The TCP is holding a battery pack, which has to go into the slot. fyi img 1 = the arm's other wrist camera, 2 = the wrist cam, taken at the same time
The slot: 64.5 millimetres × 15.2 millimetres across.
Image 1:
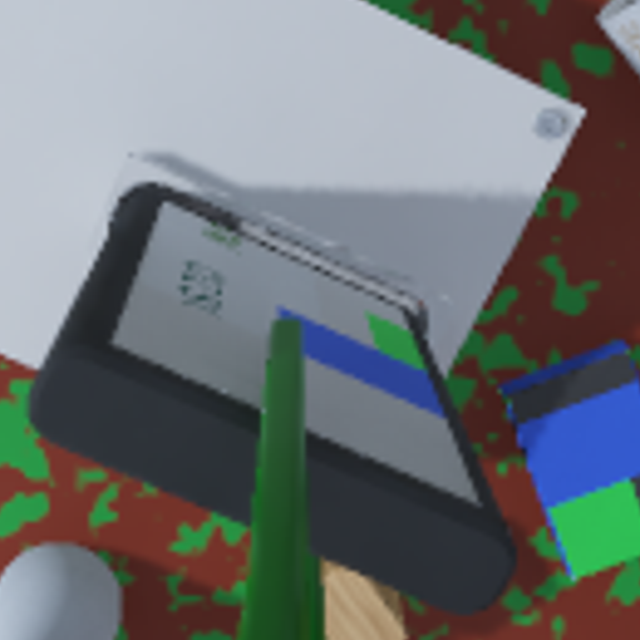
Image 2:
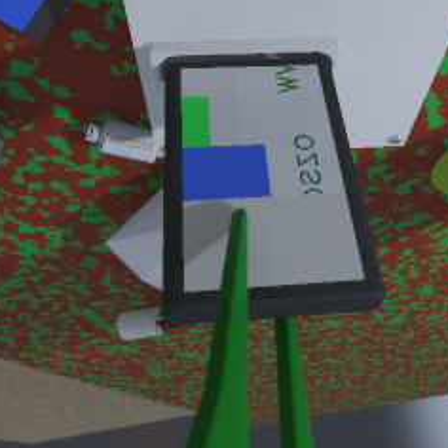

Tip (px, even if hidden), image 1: (269, 278)
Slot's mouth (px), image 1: (273, 278)
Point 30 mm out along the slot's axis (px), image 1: (275, 323)
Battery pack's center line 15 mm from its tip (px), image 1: (269, 300)
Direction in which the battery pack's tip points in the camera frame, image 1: [-0.03, -0.23, 0.97]
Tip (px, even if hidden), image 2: (248, 71)
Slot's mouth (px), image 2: (246, 71)
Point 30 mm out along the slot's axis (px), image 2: (253, 131)
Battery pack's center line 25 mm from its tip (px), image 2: (254, 120)
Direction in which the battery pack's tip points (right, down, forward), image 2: [-0.09, -0.85, 0.51]
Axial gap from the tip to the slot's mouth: 0.2 mm
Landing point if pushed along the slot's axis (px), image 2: (248, 71)
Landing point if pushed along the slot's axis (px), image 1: (269, 278)
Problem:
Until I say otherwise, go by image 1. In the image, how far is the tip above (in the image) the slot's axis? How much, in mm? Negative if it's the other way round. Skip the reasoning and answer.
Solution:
0.0
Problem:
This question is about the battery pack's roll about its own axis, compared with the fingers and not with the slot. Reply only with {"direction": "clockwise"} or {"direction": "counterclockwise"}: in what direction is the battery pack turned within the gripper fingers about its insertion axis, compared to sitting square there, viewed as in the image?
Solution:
{"direction": "clockwise"}
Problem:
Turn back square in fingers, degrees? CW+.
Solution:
-31°
